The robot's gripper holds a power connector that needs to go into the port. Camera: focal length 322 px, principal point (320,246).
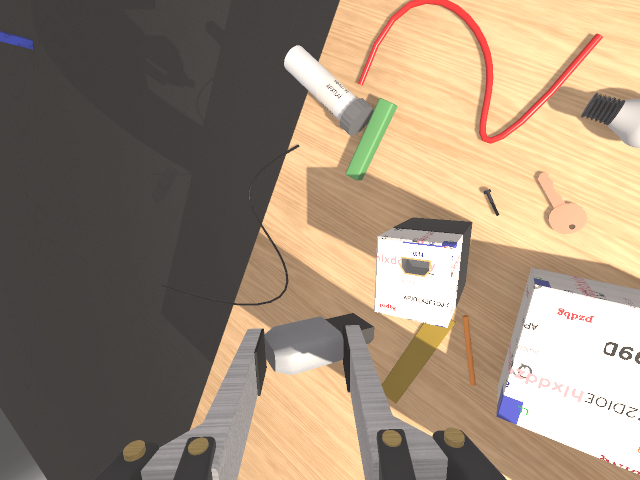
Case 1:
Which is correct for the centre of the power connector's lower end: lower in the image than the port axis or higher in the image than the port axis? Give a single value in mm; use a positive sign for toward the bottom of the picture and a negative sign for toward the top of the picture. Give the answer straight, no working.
+11
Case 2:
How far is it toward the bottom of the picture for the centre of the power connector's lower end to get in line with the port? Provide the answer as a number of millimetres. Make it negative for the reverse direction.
-11
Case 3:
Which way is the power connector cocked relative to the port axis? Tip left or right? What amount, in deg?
33.1° right
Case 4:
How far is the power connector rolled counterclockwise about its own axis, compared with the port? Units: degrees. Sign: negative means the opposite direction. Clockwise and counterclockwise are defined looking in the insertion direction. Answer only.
+1.5
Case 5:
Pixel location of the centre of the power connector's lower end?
(363,328)
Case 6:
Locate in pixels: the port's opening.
(415,267)
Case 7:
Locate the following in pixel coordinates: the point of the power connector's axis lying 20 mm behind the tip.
(327,337)
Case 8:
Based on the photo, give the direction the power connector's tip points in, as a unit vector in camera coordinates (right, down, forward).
[0.89, -0.10, 0.44]
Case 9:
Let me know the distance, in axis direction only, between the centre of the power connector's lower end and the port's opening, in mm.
78
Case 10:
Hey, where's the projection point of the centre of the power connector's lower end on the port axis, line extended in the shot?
(373,310)
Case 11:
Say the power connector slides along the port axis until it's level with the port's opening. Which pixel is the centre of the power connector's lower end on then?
(407,280)
